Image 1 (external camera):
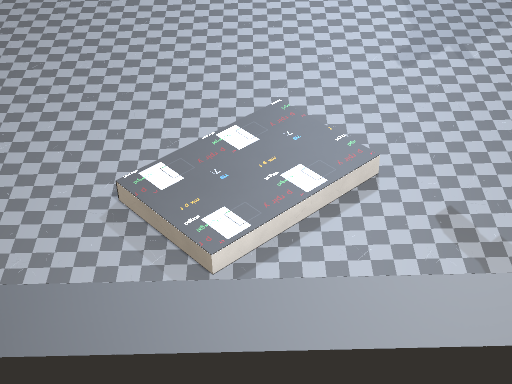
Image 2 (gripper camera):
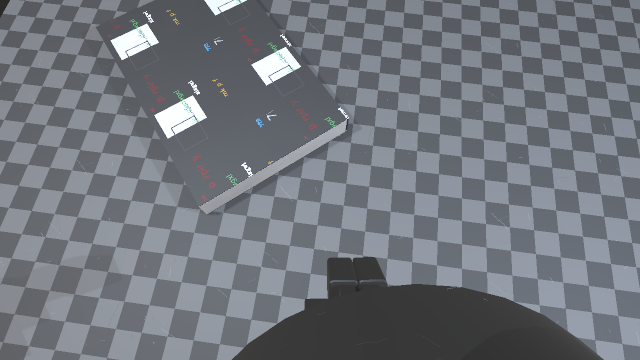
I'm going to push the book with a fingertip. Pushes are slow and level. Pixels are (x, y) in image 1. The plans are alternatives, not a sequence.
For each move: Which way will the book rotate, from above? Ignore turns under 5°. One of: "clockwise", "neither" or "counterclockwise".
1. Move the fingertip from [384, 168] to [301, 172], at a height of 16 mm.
counterclockwise
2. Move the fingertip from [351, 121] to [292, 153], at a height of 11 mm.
neither
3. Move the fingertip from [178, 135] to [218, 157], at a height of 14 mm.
neither
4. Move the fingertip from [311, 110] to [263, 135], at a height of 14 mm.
counterclockwise
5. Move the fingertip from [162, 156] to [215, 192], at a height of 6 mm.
counterclockwise
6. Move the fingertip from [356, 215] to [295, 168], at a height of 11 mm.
counterclockwise
